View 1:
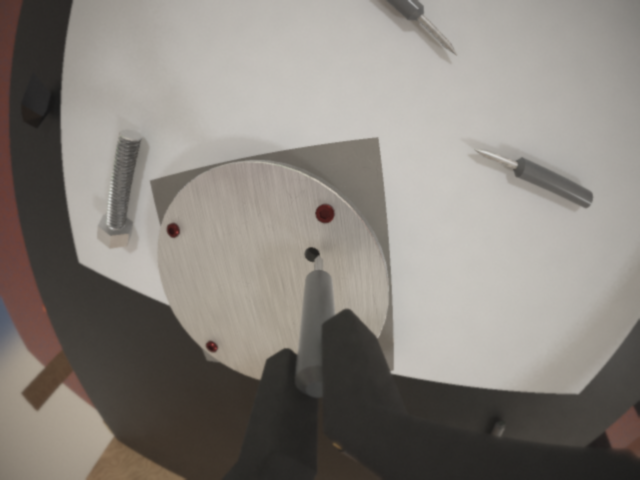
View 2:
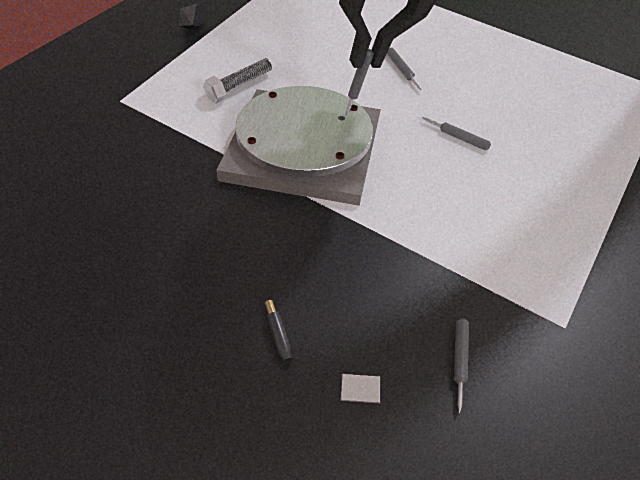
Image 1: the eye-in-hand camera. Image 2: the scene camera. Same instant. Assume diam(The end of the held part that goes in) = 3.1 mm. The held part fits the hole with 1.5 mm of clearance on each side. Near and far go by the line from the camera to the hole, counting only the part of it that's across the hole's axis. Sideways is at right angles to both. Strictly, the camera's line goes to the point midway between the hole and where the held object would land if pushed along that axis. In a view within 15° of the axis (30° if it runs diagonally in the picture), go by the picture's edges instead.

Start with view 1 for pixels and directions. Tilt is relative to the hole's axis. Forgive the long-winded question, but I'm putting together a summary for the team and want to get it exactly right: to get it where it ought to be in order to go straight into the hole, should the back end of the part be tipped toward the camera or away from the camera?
Away
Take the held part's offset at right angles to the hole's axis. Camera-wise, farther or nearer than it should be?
Nearer
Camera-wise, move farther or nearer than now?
Farther
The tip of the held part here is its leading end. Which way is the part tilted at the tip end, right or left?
Left
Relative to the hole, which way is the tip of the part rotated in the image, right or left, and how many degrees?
Left, 10 degrees
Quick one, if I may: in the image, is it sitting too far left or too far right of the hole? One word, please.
right
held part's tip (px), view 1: (318, 256)
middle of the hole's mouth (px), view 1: (312, 254)
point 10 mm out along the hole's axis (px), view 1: (305, 265)
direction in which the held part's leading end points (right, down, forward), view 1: [0.00, -0.32, 0.95]
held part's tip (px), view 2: (345, 116)
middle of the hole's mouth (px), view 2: (341, 118)
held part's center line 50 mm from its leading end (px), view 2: (364, 63)
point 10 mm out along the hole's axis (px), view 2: (342, 107)
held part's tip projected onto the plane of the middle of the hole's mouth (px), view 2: (345, 118)
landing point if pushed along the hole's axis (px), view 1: (320, 253)
